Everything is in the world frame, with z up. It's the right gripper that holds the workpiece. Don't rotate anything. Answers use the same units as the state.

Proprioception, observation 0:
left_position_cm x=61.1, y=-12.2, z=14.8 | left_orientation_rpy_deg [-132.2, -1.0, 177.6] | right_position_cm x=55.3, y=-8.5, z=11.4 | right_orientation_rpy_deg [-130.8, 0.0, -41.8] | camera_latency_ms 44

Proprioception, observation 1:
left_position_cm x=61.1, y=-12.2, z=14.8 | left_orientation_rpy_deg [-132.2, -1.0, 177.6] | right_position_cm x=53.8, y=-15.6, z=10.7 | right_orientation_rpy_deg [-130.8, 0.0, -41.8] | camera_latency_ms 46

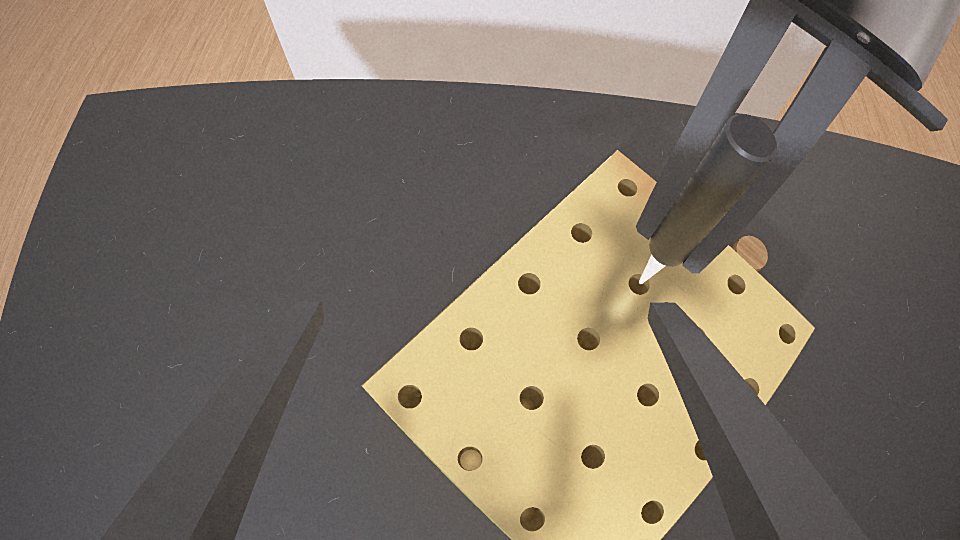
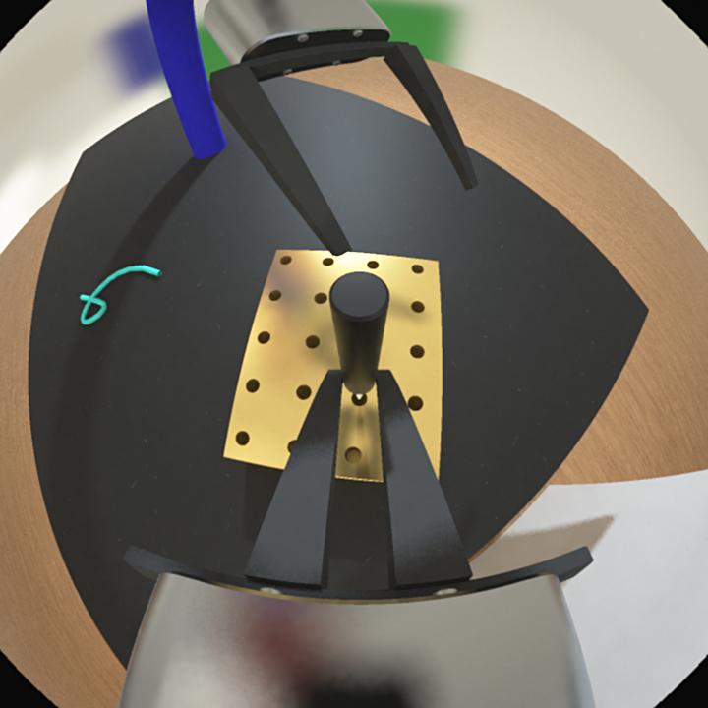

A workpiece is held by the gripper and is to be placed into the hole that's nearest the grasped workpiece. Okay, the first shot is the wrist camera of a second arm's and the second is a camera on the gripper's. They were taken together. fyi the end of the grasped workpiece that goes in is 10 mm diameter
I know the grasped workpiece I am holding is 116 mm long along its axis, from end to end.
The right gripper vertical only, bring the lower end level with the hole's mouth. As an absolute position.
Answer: x=53.8, y=-15.6, z=10.4
